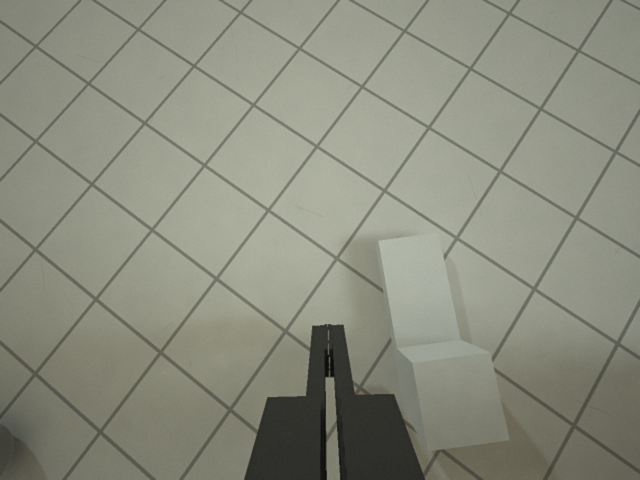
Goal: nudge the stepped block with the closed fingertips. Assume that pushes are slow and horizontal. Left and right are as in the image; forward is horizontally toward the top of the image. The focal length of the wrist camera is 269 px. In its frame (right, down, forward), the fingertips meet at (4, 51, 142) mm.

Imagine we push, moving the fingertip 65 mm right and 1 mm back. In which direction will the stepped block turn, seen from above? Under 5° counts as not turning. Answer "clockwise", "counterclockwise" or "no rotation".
no rotation

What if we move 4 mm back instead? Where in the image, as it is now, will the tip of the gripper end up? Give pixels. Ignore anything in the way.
(328, 344)

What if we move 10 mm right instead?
(346, 336)

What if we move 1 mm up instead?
(328, 336)
